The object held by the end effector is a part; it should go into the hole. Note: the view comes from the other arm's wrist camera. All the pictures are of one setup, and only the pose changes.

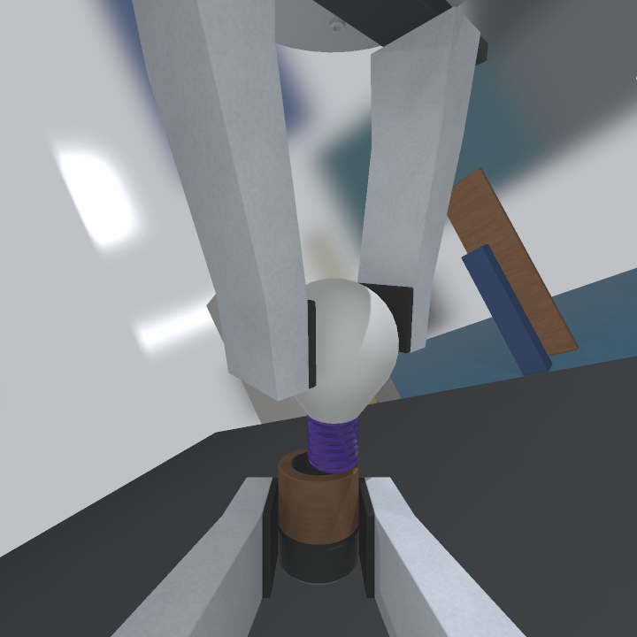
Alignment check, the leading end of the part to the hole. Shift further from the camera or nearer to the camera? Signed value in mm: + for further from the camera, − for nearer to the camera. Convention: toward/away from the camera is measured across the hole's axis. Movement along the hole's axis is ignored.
0.4
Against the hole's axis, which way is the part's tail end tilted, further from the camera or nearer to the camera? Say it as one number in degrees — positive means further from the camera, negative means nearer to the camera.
-11.6
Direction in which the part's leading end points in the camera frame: [0.01, 0.98, 0.20]
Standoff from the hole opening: 1.7 mm

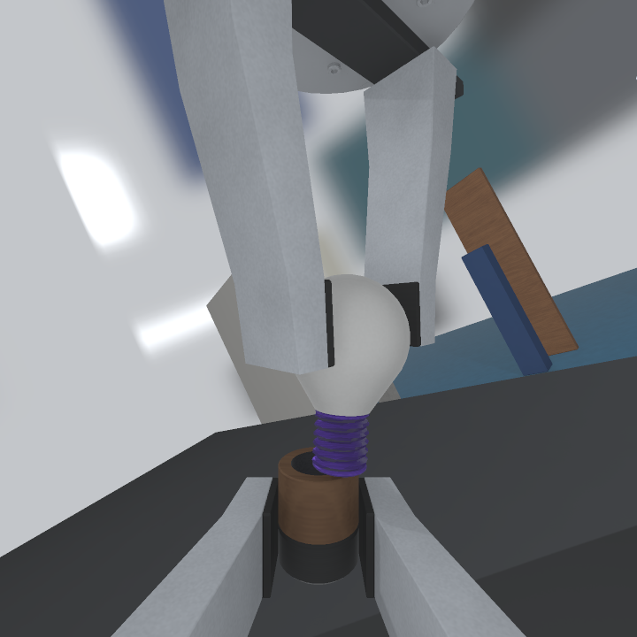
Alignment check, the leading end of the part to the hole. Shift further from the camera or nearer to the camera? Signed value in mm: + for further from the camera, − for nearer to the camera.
8.3
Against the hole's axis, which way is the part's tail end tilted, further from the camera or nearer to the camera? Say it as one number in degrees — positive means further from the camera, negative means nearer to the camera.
3.5
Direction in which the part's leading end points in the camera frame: [-0.05, 1.00, -0.06]
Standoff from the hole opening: 2.5 mm

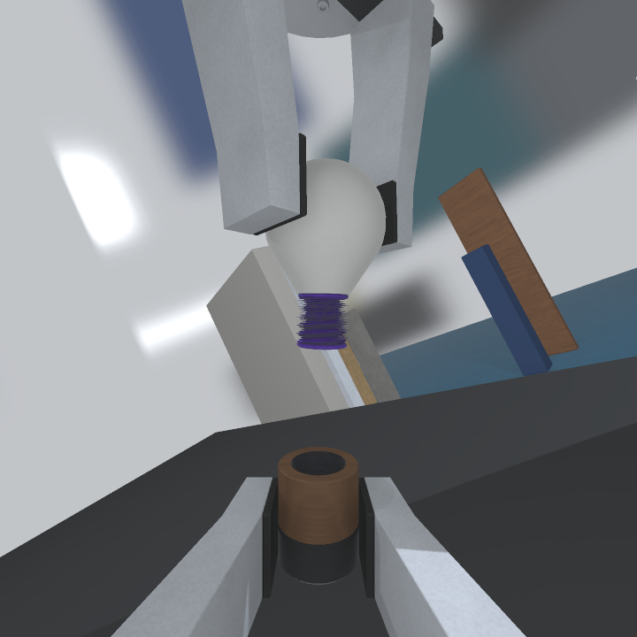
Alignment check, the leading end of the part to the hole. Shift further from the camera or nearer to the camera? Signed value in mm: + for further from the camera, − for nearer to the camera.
1.2
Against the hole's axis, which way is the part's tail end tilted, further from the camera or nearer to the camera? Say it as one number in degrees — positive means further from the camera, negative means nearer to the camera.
-2.2
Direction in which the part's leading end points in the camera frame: [-0.02, 1.00, 0.04]
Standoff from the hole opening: 38.2 mm

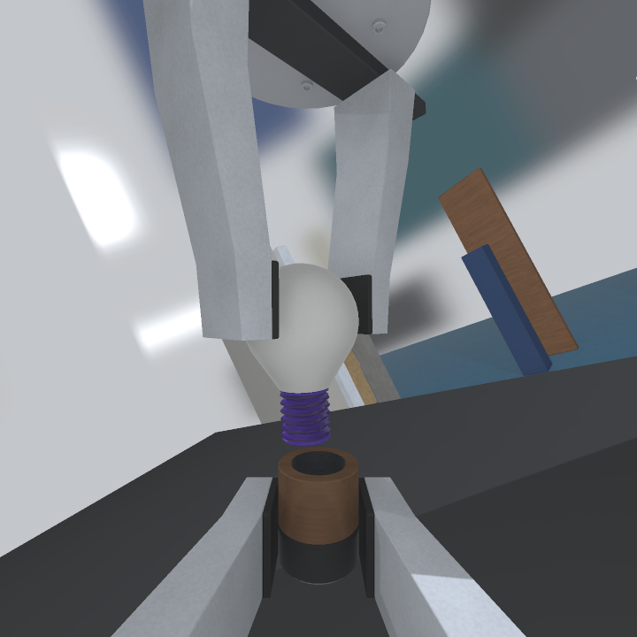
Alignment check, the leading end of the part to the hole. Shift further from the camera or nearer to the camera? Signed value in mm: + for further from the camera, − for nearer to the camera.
-2.8
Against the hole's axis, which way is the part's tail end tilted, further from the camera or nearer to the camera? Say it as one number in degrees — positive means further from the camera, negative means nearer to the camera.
-0.3
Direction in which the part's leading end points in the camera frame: [0.05, 1.00, 0.00]
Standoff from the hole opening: 7.2 mm

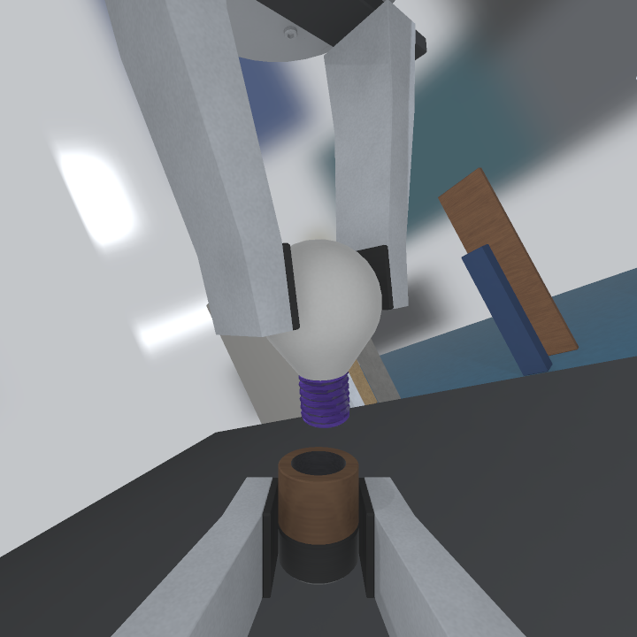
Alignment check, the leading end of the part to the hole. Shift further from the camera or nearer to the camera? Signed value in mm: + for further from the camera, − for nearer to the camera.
-4.1
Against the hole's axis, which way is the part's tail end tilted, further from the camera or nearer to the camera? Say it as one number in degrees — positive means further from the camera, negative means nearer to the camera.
-15.2
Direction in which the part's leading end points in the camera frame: [0.06, 0.96, 0.26]
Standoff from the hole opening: 14.3 mm

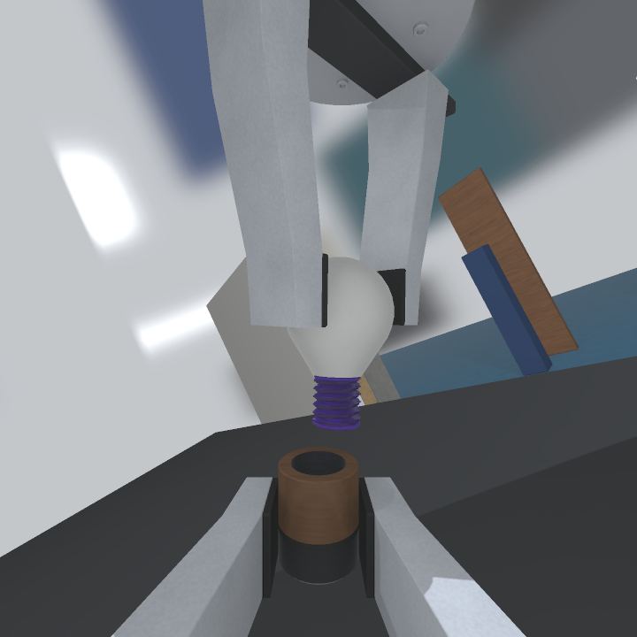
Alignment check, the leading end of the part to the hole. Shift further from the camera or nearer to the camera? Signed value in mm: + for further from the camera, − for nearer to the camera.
-5.9
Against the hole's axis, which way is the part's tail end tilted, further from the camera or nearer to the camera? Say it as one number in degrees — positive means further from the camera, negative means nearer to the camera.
4.1
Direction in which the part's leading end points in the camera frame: [-0.03, 1.00, -0.07]
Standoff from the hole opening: 10.6 mm

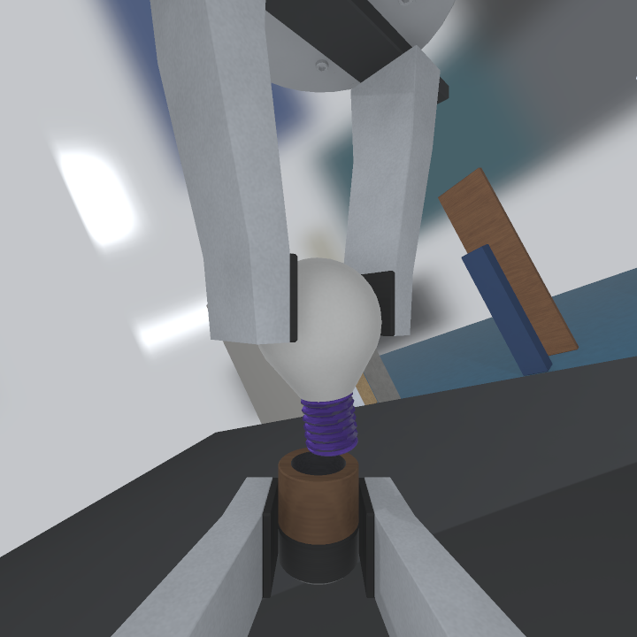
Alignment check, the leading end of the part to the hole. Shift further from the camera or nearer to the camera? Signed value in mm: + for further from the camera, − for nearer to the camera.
3.6
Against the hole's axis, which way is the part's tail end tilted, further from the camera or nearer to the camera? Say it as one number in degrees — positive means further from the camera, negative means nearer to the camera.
-5.6
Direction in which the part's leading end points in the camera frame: [0.12, 0.99, 0.09]
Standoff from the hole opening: 7.5 mm

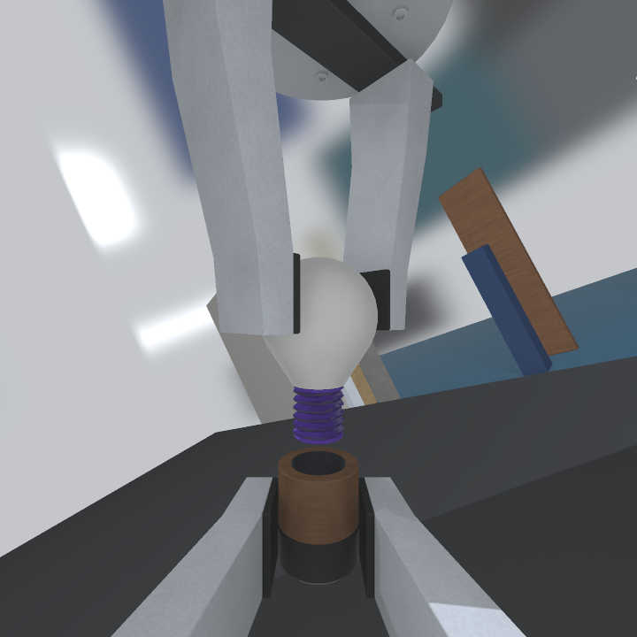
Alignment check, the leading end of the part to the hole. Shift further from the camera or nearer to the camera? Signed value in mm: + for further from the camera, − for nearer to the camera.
0.0
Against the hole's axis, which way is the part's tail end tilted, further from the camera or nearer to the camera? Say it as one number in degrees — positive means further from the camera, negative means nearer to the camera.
0.0
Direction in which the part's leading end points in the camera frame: [0.00, 1.00, 0.00]
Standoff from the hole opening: 8.8 mm
